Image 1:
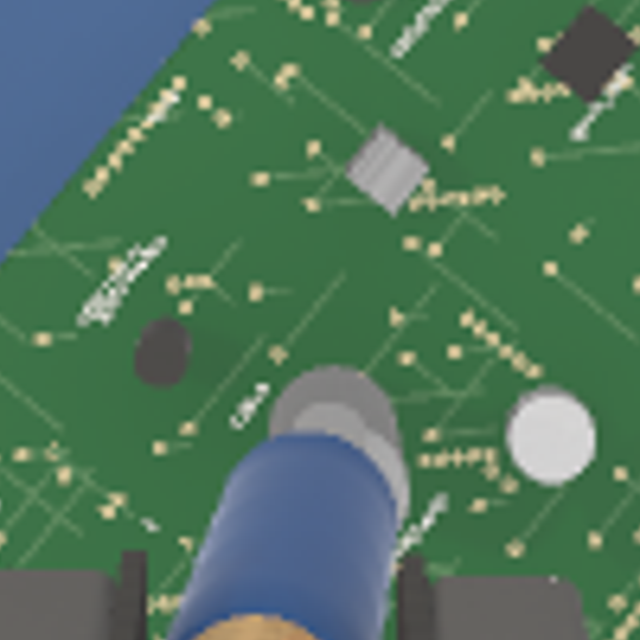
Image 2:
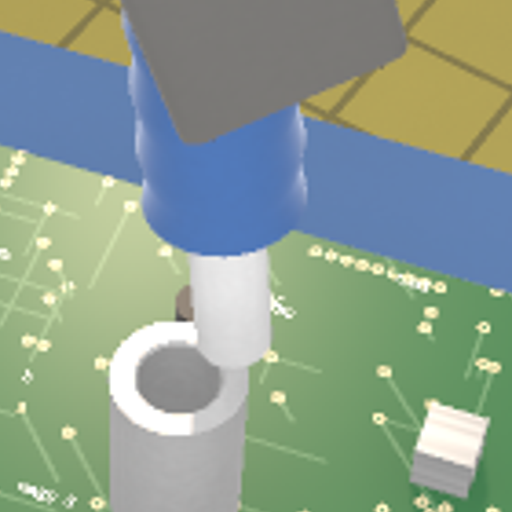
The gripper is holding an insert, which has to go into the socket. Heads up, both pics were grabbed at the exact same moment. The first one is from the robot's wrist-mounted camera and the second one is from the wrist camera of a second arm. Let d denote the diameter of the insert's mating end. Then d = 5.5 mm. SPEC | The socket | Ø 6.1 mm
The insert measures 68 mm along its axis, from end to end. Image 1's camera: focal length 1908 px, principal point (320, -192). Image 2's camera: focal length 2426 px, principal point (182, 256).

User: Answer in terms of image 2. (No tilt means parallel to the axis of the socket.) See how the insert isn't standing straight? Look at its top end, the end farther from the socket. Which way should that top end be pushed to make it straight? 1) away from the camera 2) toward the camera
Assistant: 2
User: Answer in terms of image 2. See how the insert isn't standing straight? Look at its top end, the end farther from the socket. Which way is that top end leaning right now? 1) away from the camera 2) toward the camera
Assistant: 1
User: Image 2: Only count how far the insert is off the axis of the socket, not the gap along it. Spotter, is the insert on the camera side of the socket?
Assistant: No
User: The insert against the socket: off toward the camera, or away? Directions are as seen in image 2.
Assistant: away
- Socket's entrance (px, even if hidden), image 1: (338, 494)
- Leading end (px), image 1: (330, 439)
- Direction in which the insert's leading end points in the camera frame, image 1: [0.10, -0.02, 1.00]
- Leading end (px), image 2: (234, 341)
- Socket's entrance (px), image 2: (178, 377)
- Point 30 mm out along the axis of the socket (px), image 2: (189, 94)
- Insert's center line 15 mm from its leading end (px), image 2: (223, 192)
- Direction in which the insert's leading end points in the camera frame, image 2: [0.06, 0.69, 0.72]
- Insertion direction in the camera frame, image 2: [-0.02, 0.62, 0.78]
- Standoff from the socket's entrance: 0.2 cm
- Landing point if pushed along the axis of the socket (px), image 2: (233, 355)
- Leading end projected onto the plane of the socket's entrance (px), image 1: (329, 432)
